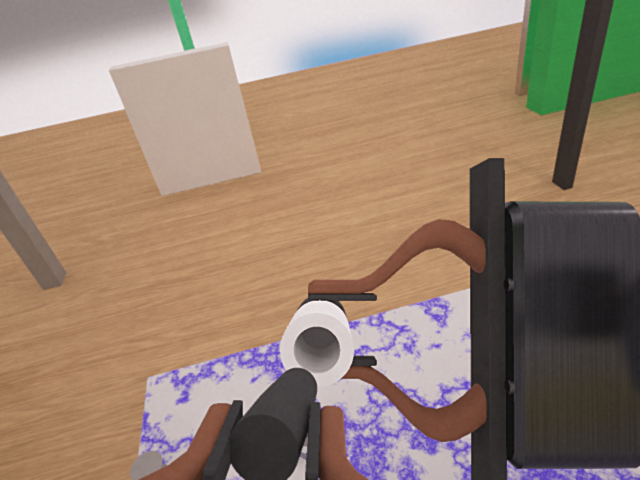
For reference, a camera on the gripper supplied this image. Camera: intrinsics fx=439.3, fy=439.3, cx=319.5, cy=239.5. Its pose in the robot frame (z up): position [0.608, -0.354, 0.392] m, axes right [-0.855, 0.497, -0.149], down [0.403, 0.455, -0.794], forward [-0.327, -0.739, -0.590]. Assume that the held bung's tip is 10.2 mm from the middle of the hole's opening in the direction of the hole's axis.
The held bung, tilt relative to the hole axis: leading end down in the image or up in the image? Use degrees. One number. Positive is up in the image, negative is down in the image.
4
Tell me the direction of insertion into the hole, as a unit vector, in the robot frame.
[-0.34, -0.71, -0.61]
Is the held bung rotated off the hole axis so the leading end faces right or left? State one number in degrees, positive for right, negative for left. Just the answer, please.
8
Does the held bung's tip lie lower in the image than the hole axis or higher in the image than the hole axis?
Lower
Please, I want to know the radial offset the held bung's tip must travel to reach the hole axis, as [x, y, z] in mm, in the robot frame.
[-7.0, -1.1, 5.1]
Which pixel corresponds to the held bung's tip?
[297, 387]
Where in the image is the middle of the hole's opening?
[316, 350]
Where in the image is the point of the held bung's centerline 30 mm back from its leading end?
[265, 445]
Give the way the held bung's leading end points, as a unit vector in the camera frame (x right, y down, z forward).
[0.16, -0.04, 0.99]
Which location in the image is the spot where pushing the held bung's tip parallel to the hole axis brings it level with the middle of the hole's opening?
[300, 376]
